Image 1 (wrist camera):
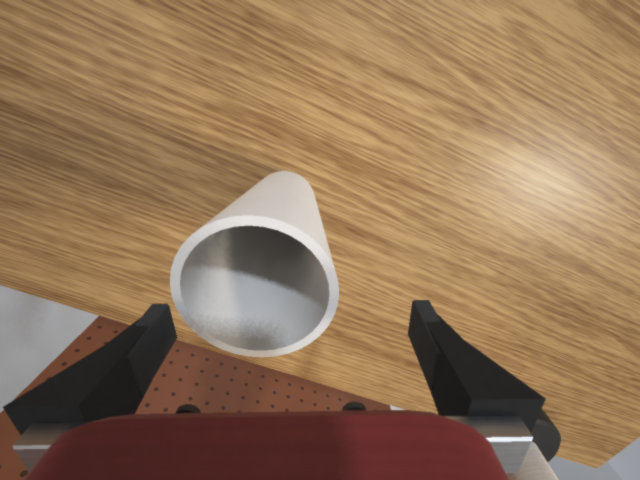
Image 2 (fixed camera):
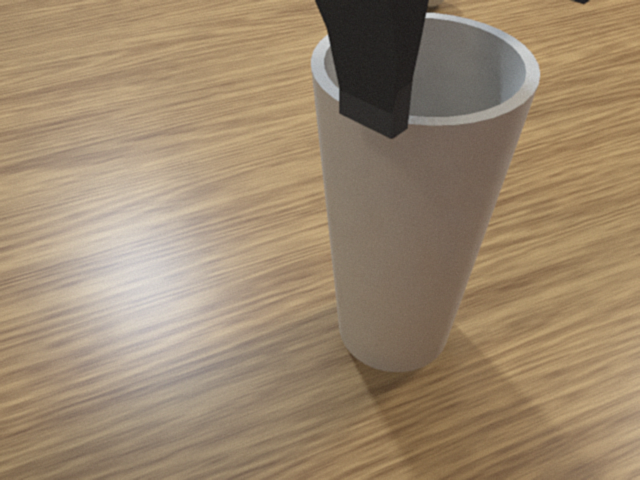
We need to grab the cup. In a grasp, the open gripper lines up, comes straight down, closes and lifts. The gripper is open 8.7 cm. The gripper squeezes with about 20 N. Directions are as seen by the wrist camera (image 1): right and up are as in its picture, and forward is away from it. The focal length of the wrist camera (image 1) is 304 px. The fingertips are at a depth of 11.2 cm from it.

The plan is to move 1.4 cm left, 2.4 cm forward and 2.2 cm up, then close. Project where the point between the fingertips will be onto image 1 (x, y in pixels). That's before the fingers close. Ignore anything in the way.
[265, 256]

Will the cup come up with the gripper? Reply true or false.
true
